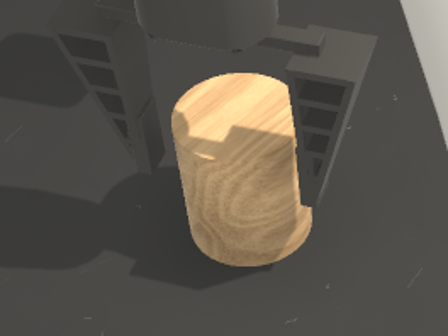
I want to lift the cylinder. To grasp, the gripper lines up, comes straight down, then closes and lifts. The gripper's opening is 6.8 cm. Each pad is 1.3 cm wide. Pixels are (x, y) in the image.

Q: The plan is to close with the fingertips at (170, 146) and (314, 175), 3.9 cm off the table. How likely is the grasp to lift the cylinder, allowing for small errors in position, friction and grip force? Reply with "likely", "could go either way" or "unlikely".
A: likely
